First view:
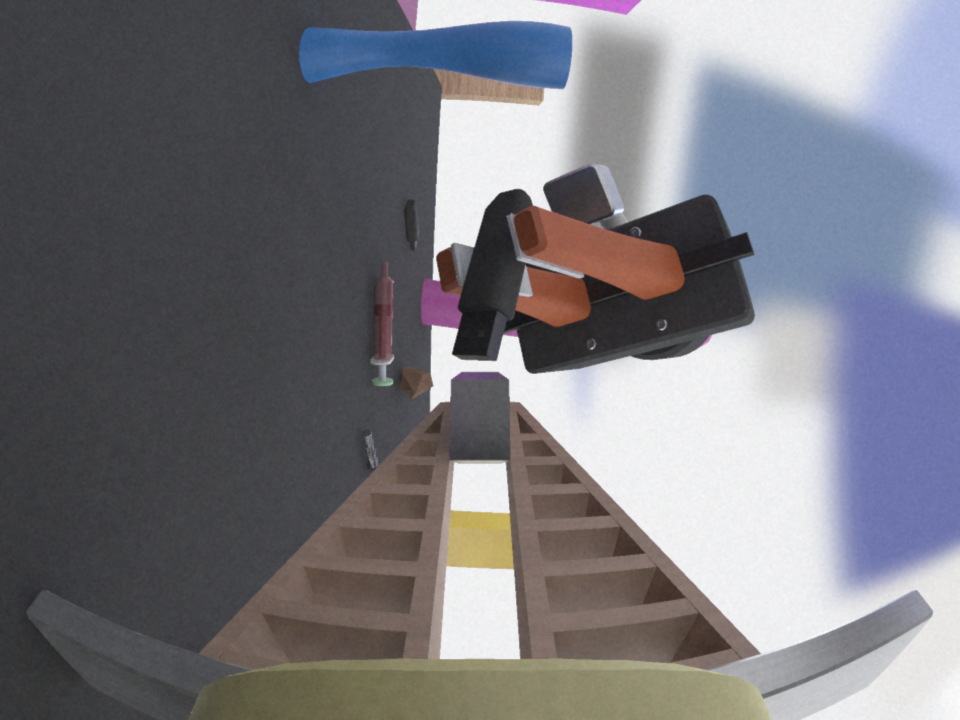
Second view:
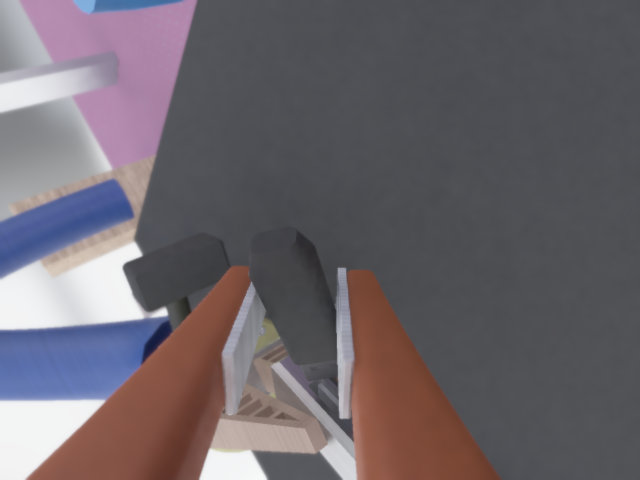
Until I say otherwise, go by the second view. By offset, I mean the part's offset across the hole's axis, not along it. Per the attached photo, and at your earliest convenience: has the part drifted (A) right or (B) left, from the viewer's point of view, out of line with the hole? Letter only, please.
A

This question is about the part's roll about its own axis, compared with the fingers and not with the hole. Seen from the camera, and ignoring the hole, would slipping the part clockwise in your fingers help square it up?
Yes

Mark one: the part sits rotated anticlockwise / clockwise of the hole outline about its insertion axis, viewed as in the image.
anticlockwise

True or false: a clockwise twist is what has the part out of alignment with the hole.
False

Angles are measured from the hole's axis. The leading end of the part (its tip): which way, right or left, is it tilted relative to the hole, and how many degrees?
Right, 11°

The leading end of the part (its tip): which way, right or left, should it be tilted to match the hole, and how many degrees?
Left, 11°

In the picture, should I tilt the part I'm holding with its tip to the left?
Yes

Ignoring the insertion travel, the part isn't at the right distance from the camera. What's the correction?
Bring it closer to the camera.

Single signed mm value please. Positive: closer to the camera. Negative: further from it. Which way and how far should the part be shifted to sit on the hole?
1.9

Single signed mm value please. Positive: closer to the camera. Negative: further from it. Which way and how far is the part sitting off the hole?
-1.9

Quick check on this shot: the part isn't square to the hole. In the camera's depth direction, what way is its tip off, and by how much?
Away from the camera, 8°

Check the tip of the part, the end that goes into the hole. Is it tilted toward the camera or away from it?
Away from it
